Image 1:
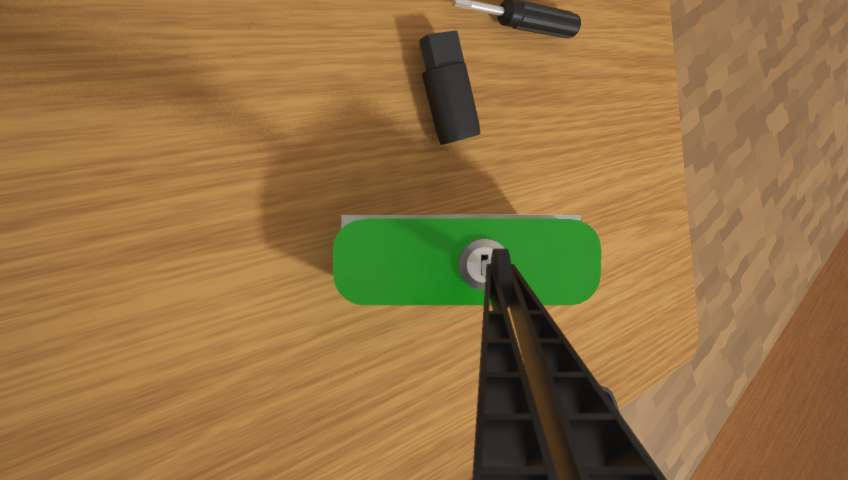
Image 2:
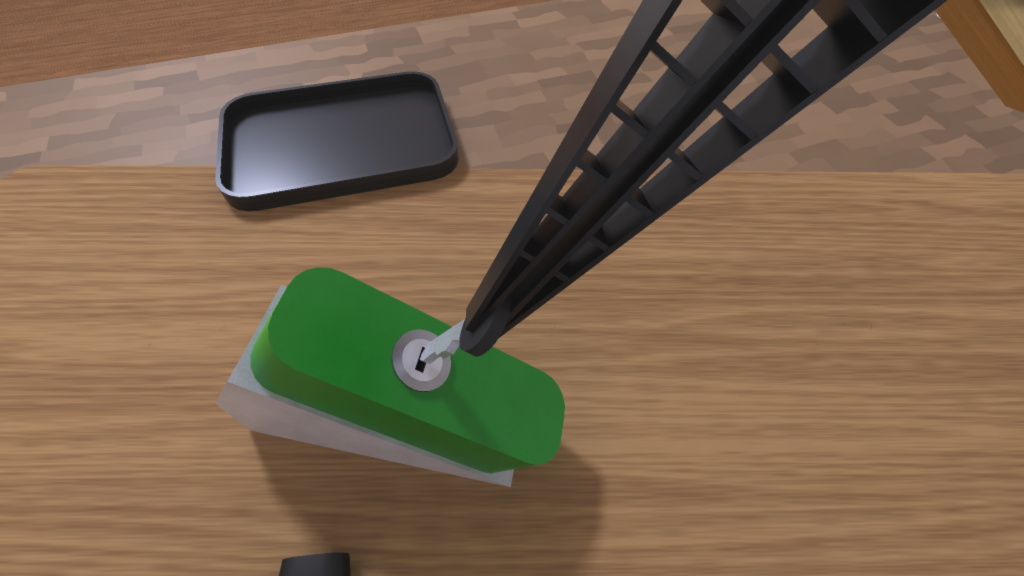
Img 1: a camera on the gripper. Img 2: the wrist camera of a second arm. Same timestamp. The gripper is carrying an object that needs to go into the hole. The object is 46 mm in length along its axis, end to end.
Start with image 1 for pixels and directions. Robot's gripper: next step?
It's lined up and straight, so slide it straight in.
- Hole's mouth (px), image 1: [484, 264]
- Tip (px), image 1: [485, 265]
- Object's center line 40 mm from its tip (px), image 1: [502, 279]
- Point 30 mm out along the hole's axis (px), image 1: [496, 274]
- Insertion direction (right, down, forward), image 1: [0.00, -0.05, 1.00]
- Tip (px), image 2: [424, 358]
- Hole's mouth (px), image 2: [422, 359]
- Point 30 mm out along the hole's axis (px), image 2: [468, 330]
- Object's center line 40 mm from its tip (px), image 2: [490, 317]
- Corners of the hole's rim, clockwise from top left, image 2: [422, 346], [430, 350], [423, 373], [414, 369]
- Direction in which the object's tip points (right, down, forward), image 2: [-0.55, 0.37, 0.75]
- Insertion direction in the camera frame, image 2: [-0.55, 0.37, 0.75]
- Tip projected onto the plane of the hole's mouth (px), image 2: [422, 359]
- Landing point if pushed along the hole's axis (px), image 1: [484, 265]
